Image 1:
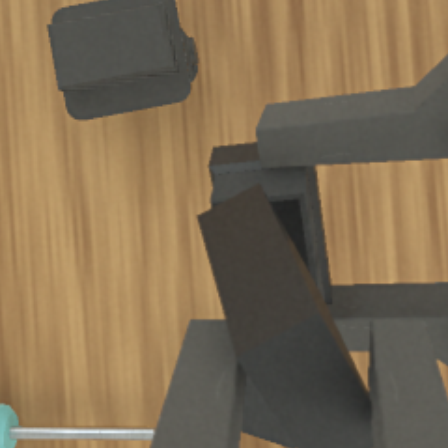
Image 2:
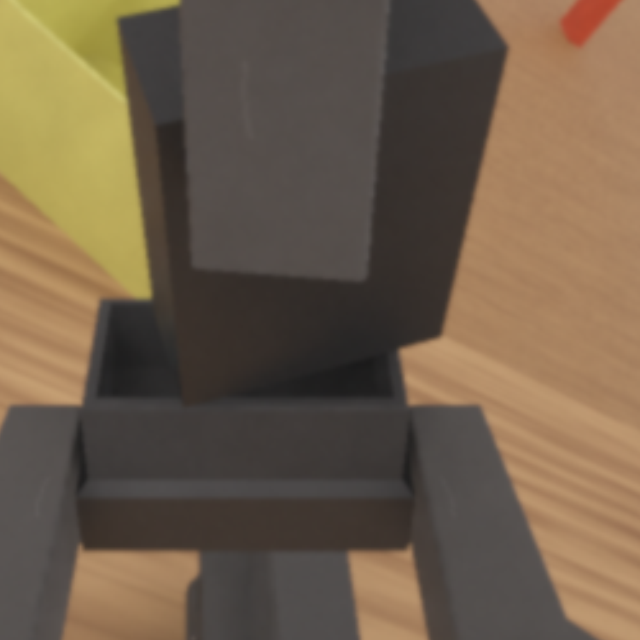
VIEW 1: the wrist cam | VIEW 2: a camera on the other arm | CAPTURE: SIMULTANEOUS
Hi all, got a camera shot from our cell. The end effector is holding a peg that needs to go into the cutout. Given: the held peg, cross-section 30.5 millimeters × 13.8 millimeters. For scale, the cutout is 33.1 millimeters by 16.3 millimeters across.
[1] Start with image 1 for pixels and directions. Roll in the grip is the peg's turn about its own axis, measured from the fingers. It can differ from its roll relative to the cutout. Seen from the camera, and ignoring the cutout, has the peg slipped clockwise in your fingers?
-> No
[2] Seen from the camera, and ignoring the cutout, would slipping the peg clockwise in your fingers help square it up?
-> Yes
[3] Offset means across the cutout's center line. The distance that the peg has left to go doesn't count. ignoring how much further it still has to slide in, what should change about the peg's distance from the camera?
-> make it farther
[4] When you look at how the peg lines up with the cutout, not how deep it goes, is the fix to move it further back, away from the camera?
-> Yes
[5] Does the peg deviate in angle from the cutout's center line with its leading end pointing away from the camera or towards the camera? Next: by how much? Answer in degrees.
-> Away, 3°
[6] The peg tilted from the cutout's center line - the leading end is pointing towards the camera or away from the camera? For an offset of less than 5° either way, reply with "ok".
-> ok
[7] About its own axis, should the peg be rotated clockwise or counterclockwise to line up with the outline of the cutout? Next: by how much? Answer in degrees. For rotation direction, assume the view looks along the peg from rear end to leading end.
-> Clockwise, 17°
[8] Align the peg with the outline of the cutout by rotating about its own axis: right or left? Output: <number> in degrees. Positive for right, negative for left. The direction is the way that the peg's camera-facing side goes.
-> 17
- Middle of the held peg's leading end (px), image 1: (261, 256)
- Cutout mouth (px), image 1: (270, 271)
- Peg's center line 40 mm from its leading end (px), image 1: (312, 385)
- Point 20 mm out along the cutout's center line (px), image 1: (265, 331)
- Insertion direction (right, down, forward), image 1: [0.00, -0.46, 0.89]
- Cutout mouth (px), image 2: (245, 348)
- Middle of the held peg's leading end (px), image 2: (295, 323)
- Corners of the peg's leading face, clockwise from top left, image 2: (152, 309), (395, 248), (441, 338), (183, 408)
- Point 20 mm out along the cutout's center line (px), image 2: (245, 207)
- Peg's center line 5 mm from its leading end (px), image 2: (296, 298)
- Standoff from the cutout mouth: 3.1 mm
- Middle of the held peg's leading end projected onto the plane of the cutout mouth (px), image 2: (294, 343)
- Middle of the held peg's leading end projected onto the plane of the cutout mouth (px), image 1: (262, 248)
